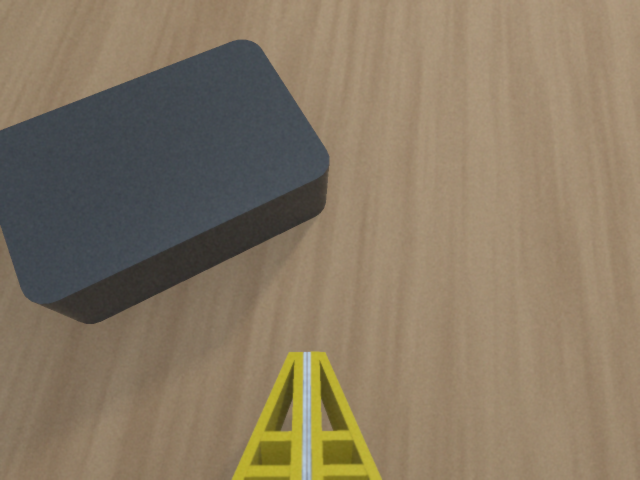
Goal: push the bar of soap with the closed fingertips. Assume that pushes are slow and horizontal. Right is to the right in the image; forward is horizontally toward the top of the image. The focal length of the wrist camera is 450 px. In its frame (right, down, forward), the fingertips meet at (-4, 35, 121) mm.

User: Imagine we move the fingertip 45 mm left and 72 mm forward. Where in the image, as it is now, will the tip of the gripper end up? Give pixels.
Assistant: (170, 138)

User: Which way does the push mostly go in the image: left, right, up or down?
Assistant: up

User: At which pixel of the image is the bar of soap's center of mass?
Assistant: (168, 177)

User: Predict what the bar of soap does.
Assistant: It slides, and turns counterclockwise by about 20° (seen from above).

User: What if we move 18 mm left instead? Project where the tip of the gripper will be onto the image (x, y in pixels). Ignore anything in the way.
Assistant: (241, 368)
